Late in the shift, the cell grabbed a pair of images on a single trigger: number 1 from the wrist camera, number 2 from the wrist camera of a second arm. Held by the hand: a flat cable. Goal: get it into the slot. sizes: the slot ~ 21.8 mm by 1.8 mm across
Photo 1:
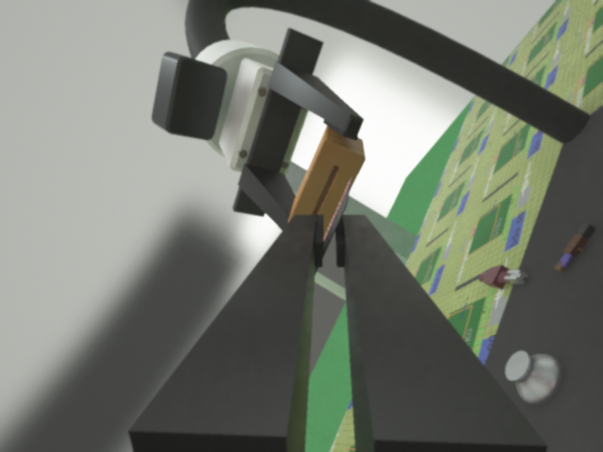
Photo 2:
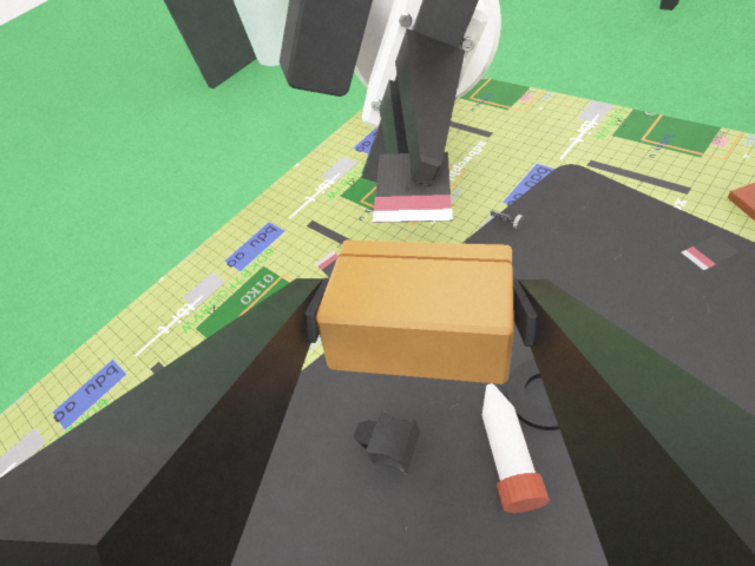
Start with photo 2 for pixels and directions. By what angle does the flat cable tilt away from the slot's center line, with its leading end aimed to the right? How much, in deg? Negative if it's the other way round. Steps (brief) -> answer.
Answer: Leading end at [412, 221]
10 mm back along its center line: [412, 196]
If it were straight, that would be at [416, 199]
The difference has a component of 4.6 px to the left
At about 3.67 px/mm, that's 4.6 / 3.67 = 1.3 mm
Its back end leans asin(1.3 / 10) = 7° that way, so its leading end points to the right
Answer: 7

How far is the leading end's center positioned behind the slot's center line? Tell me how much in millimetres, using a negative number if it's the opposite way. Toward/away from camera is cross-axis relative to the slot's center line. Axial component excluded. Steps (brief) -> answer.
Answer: Photo 2: leading end at [412, 221], slot at [425, 269]
Photo 1: leading end at [337, 208], slot at [324, 193]
Let g be the gap along the axis, d the offset away from photo 2's camera, and s the offset to the right in photo 2
s ≈ -5.4 mm
In photo 2 it looks 11.8 mm out along the axis: 0.66 g - 0.75 d - 0.03 s = 11.8
In photo 1 it looks 4.5 mm across the axis (right is positive): 1.0 d - 0.1 s = 4.5
Solving: g = 22.1 mm, d = 4.0 mm
Answer: 4.0

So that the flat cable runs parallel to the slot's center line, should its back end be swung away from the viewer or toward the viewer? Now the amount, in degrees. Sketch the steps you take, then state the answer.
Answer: Leading end at [412, 221]
10 mm back along its center line: [412, 196]
If it were straight, that would be at [416, 199]
The difference has a component of 2.7 px toward the viewer
At about 3.1 px/mm, that's 2.7 / 3.1 = 0.9 mm
Its back end leans asin(0.9 / 10) = 5° that way, so its leading end points away from the viewer
Answer: away, 5 degrees

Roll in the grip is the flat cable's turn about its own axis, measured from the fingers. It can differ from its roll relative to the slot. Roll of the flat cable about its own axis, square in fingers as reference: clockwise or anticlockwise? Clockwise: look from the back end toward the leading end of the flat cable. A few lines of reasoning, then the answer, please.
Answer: Across its leading end, its midline runs from [374, 222] to [450, 220]
Square in the fingers, that would run from [376, 210] to [447, 231]
So it's rolled about 23° clockwise
Answer: clockwise

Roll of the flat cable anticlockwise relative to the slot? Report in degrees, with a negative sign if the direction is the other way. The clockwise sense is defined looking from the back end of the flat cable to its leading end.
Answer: 2

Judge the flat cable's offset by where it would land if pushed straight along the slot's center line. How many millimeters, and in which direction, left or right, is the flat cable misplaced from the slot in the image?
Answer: 5.4 mm, left

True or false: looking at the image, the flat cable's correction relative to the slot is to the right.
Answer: True

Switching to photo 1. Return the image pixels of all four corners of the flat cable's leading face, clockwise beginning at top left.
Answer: [350, 177], [352, 178], [326, 236], [324, 236]

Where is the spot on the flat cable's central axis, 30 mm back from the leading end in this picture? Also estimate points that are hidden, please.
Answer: [328, 244]

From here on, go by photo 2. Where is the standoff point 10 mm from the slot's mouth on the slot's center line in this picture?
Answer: [430, 241]

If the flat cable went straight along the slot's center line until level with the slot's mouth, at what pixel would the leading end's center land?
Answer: [399, 277]

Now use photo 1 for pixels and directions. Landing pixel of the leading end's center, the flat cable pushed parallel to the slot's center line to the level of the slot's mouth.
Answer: [339, 182]

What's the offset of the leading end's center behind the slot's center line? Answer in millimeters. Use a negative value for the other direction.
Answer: -4.8
